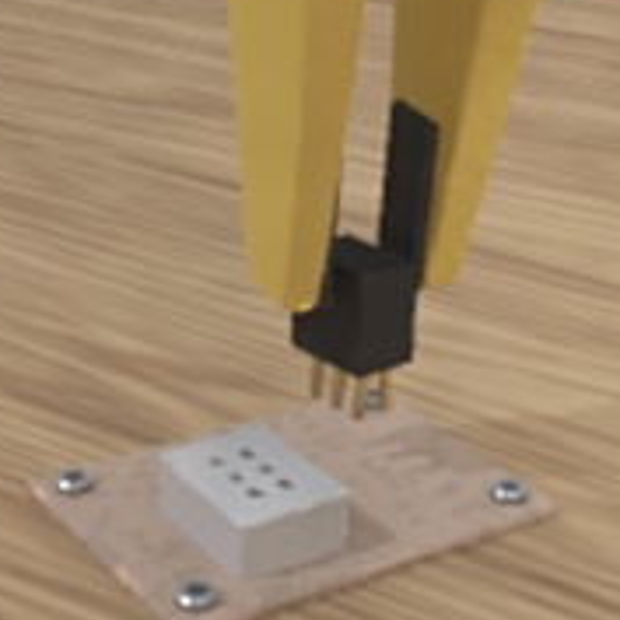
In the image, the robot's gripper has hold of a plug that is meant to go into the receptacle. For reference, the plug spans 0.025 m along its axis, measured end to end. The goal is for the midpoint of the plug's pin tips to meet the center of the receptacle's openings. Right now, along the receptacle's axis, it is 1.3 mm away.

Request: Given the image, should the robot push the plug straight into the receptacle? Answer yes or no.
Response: No. Tilt the plug's rear end 2.1° towards the camera, pivoting on its tip. Turn it 4.4° clockwise, as seen from its rear end. Shift the plug 14.1 mm left and 20.9 mm towards the camera. Then push it straight in.

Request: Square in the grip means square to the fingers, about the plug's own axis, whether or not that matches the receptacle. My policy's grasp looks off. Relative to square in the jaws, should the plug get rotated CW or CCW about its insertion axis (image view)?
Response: CW

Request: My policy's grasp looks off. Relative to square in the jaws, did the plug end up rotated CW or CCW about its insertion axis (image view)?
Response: CCW

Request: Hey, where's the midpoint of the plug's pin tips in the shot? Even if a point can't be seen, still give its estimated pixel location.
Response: x=349, y=402

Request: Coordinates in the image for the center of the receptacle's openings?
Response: x=252, y=472

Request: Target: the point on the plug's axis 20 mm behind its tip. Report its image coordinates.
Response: x=353, y=283

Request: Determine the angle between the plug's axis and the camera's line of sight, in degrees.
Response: 64.9°

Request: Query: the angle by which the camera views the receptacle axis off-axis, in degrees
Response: 60.4°

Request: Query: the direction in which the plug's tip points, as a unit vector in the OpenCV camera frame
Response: [-0.02, 0.93, 0.36]

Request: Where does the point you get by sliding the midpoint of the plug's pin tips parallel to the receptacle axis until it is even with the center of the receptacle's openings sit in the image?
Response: x=349, y=410

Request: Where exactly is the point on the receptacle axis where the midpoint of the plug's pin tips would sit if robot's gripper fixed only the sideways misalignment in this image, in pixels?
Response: x=252, y=464
